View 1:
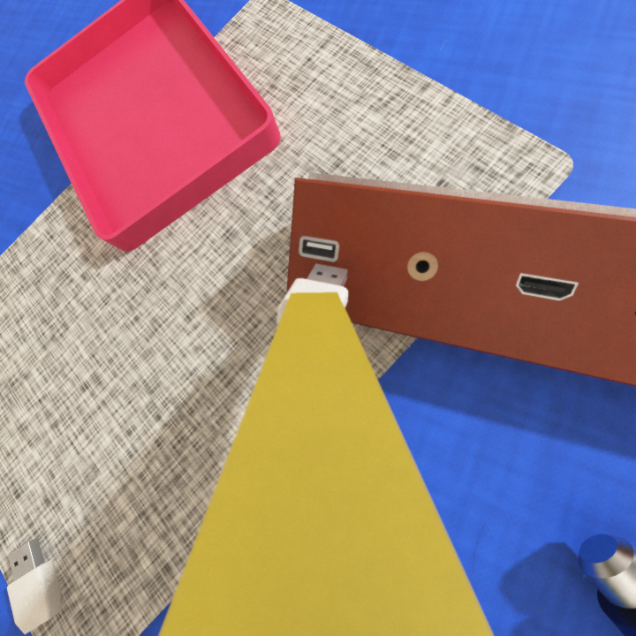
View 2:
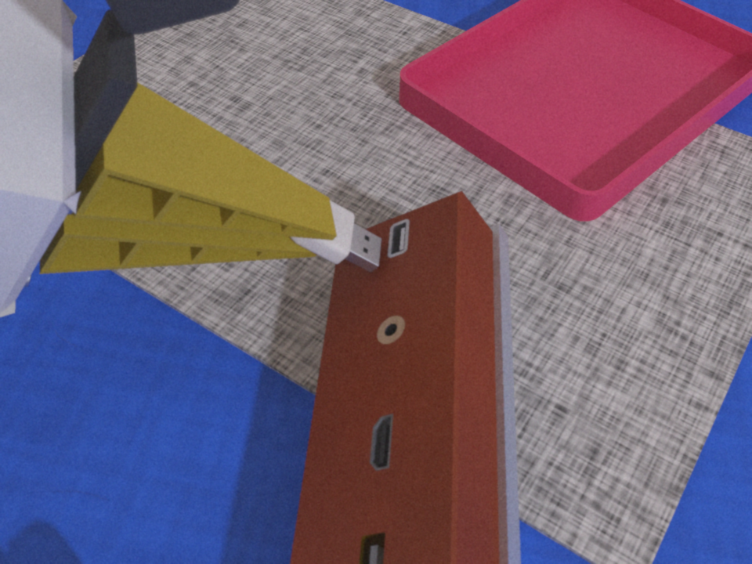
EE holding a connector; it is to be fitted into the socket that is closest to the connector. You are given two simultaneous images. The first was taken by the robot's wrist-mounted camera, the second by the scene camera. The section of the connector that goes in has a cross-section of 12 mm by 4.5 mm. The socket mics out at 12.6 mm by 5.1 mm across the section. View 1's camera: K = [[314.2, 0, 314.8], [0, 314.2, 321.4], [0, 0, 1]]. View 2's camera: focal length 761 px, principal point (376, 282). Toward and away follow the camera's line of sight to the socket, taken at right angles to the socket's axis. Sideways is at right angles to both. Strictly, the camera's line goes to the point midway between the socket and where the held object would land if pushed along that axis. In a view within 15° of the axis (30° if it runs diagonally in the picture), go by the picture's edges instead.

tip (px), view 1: (331, 271)
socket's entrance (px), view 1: (318, 248)
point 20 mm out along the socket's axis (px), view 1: (299, 259)
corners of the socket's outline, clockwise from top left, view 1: (303, 239), (336, 244), (334, 258), (301, 252)
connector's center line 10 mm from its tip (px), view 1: (323, 287)
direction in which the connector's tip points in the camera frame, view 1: [0.32, -0.66, 0.68]
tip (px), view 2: (376, 255)
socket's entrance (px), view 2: (398, 238)
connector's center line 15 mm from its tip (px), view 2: (338, 234)
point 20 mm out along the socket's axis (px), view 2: (364, 199)
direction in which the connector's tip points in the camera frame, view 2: [0.81, 0.42, 0.42]
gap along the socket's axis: 2.0 mm
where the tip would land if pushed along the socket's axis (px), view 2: (379, 259)
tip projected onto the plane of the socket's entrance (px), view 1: (332, 270)
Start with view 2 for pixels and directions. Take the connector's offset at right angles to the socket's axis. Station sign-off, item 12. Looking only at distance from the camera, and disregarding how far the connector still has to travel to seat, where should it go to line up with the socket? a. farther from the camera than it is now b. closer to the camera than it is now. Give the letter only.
a
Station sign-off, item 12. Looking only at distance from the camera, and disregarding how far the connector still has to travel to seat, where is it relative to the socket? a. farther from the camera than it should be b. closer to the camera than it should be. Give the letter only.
b
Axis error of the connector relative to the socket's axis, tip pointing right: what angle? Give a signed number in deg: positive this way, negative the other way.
17.0
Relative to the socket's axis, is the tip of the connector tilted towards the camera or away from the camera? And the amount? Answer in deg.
towards, 11.5°
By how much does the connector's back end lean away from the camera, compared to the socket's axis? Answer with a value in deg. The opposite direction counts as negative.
11.5
